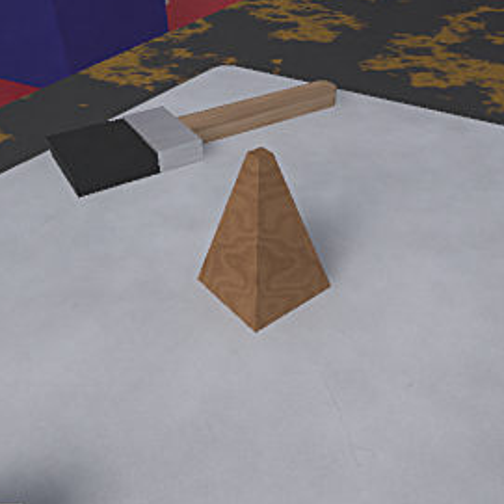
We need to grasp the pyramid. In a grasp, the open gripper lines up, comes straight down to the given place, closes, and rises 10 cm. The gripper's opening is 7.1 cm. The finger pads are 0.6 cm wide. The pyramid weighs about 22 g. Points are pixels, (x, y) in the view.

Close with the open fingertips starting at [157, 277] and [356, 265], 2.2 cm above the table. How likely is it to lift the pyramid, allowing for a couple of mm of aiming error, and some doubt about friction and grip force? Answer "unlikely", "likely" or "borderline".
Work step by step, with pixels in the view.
Way in: clear.
The fingers overlap it by 0.9 cm from their tips.
They meet a corner or a slope.
That's too steep for friction to hold.
Answer: unlikely
